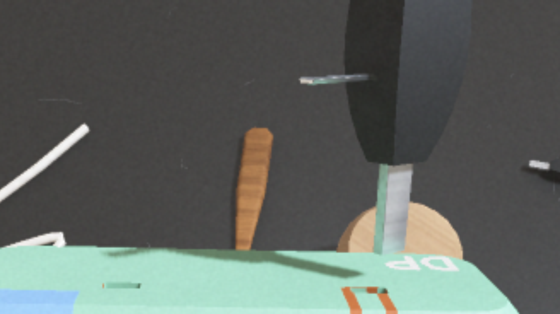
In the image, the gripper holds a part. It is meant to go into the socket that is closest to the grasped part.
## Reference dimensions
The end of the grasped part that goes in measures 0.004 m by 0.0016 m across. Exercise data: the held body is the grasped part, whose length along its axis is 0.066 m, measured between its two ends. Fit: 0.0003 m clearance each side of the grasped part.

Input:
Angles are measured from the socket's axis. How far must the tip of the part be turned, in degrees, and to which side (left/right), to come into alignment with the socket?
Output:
3 degrees, left
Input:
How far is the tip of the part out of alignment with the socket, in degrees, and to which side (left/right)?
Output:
3 degrees, right
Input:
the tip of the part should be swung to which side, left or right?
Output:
left
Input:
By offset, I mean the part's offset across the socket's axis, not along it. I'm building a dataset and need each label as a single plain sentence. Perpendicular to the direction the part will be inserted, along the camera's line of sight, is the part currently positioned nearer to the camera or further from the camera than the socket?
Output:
It is positioned further from the camera.
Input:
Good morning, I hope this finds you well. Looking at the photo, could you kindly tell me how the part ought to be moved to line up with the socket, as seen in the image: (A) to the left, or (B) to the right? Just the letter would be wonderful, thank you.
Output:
A
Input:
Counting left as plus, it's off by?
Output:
-1.8 mm
